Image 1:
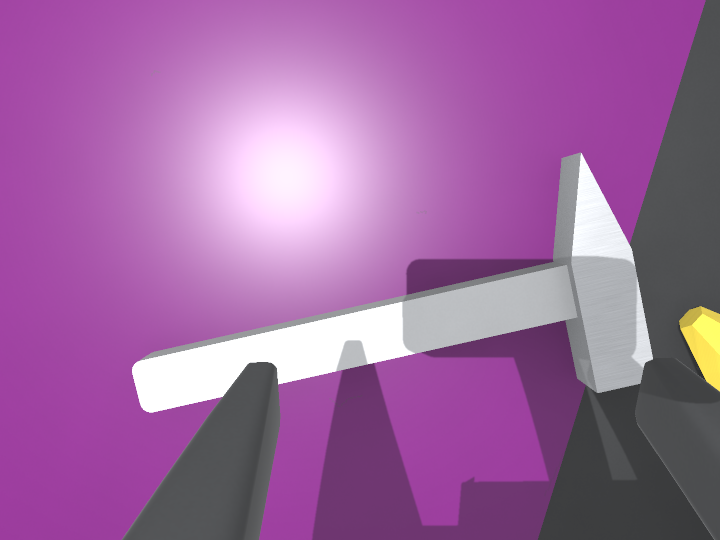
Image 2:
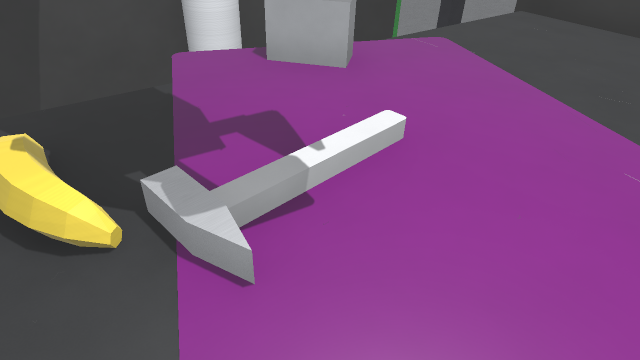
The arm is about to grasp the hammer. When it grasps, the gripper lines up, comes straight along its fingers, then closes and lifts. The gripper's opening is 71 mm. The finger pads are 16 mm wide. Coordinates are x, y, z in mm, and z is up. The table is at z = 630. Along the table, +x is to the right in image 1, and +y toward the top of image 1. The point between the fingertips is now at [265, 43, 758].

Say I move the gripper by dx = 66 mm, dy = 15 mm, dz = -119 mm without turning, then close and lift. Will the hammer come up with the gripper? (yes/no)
no
